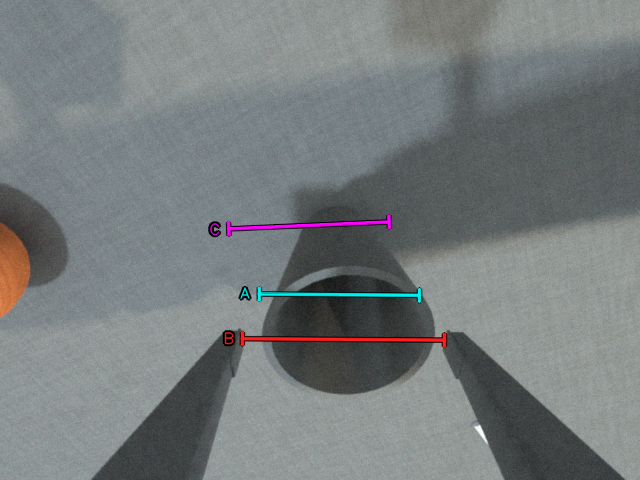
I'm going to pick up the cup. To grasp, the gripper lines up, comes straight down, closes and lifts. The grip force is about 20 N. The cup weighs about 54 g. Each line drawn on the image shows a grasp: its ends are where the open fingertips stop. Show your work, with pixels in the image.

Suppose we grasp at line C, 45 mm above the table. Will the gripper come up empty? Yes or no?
Open fingertips: (228, 228) and (389, 221)
Way in: clear.
The fingers overlap it by 46 mm from their tips.
They meet a corner or a slope.
That's too steep for friction to hold.
Answer: Yes
